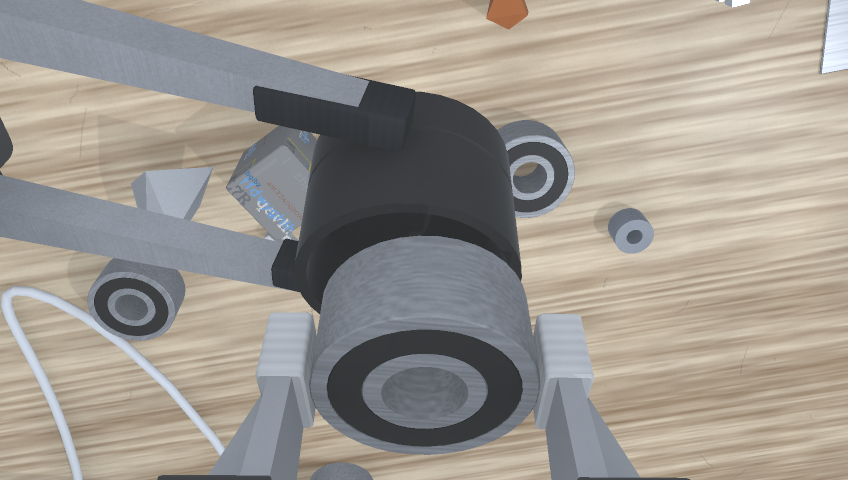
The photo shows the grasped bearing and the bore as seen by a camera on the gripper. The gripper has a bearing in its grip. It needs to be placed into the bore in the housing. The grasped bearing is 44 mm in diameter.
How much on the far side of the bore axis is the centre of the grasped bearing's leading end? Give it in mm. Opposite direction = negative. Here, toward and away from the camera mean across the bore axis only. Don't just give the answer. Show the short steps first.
Leading end at [424, 312], bore at [408, 281]
Gap along the axis ≈ 7.6 mm
Pushed straight in, it lands at [424, 284]
Its miss has a component of 3.1 px away from the camera
Scale that way ≈ 2.7 px/mm
Offset = 3.1 / 2.7 = 1.1 mm
Answer: 1.1
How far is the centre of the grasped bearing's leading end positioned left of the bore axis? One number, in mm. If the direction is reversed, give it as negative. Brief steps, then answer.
Leading end at [424, 312], bore at [408, 281]
Gap along the axis ≈ 7.6 mm
Pushed straight in, it lands at [424, 284]
Its miss has a component of 16.4 px right
Scale that way ≈ 4.5 px/mm
Offset = 16.4 / 4.5 = 3.6 mm
Answer: -3.6
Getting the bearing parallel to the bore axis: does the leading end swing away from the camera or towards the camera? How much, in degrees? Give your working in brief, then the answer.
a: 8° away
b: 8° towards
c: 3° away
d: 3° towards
If it were straight, the bearing would be seen about 56° from end-on
It's seen about 48° from end-on
Its rear end leans 56 - 48 = 8° towards the camera, so its leading end points away from the camera
Answer: b
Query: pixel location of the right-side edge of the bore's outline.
[509, 282]
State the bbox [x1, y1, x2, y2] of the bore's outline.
[307, 212, 509, 335]
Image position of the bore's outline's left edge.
[307, 279]
